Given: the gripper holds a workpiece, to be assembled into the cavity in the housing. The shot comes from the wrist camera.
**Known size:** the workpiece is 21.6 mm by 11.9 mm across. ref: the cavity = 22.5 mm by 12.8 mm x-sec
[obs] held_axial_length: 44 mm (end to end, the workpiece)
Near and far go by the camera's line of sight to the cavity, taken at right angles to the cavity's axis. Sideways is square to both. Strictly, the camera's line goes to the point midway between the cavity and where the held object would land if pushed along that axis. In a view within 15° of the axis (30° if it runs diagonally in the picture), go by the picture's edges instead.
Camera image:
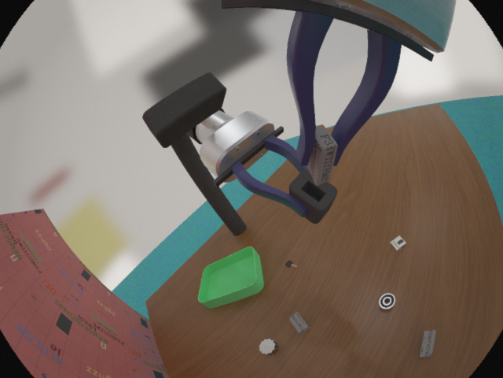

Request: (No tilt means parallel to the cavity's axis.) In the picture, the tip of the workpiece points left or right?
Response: right

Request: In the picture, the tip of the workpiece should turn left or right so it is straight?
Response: left

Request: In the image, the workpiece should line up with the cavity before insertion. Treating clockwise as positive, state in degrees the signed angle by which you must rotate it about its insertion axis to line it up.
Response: -32.1°

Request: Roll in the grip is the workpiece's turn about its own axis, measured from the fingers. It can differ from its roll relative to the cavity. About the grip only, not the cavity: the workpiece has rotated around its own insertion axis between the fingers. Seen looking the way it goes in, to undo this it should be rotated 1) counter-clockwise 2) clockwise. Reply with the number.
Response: 2
